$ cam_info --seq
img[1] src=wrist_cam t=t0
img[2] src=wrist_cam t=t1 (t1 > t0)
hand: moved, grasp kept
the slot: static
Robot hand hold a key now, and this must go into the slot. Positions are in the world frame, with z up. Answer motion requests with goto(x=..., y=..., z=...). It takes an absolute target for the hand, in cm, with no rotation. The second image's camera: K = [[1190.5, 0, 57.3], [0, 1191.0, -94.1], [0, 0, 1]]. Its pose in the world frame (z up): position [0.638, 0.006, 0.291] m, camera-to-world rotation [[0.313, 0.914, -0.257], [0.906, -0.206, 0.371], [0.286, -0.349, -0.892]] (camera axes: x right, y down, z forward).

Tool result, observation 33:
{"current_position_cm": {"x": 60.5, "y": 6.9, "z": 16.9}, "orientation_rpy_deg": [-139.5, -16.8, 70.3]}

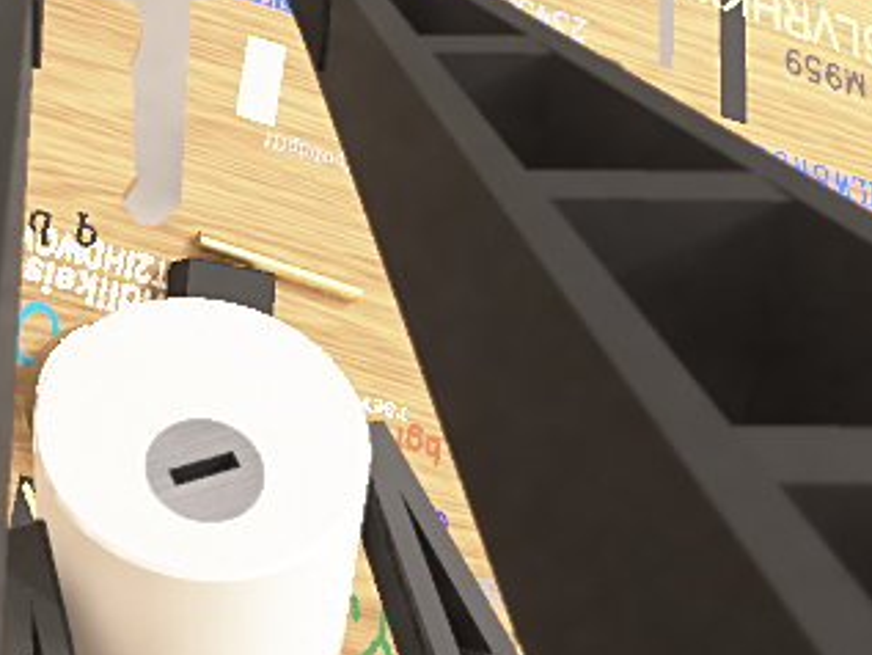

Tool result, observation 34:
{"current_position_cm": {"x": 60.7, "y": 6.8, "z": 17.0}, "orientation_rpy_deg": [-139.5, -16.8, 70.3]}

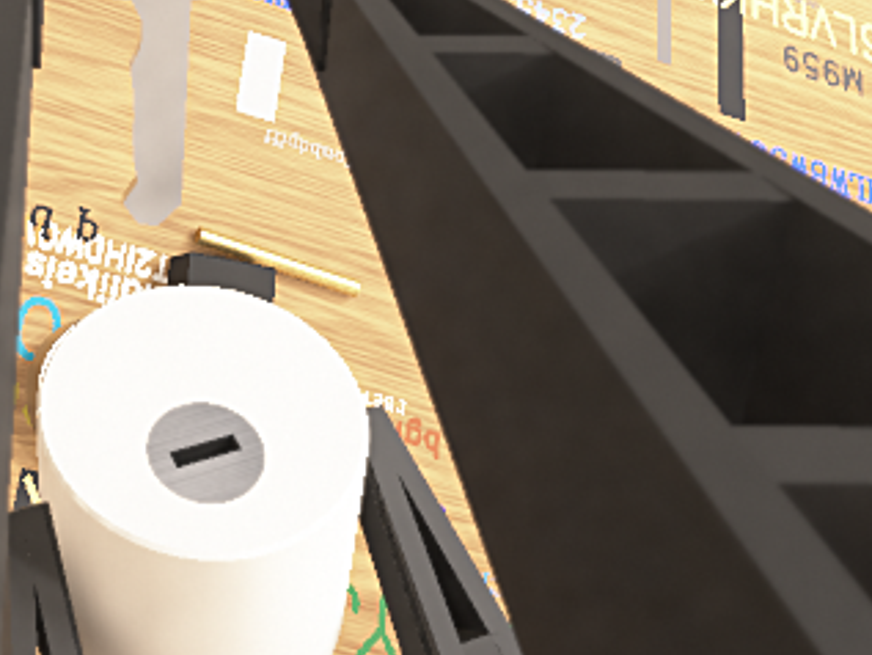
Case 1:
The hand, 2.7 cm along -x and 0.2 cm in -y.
goto(x=58.0, y=6.6, z=17.0)
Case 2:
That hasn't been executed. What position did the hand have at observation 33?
{"x": 60.5, "y": 6.9, "z": 16.9}
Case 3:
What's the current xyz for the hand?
{"x": 60.7, "y": 6.8, "z": 17.0}
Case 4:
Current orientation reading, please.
[-139.5, -16.8, 70.3]
